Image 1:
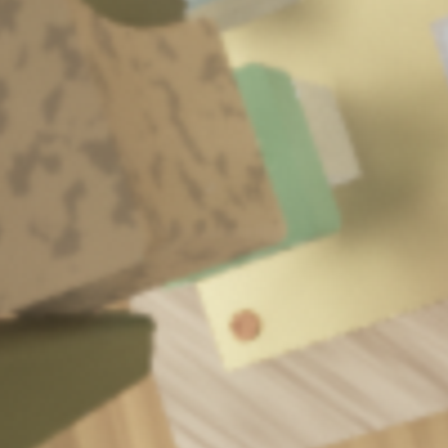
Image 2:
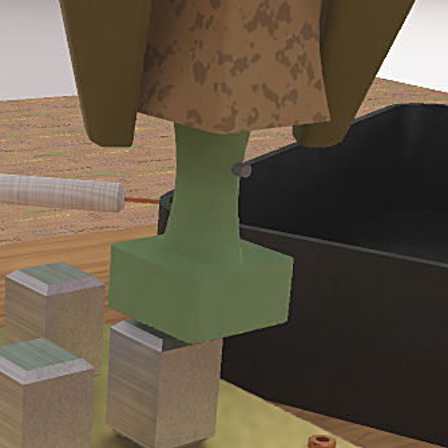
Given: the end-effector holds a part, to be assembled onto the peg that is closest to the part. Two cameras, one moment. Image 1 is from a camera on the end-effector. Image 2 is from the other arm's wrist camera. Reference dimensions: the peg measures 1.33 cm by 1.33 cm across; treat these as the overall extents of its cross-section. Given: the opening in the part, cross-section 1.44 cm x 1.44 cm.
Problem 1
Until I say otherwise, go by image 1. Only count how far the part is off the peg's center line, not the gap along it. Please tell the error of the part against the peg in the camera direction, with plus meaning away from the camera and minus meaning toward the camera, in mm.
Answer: +1.6 mm
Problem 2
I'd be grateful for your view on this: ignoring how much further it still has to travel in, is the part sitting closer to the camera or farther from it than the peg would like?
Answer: farther
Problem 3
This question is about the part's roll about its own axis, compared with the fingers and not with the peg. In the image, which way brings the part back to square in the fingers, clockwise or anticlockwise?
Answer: clockwise
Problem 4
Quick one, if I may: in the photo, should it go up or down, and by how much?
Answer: Up, 4.5 mm
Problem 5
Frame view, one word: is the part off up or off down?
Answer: down
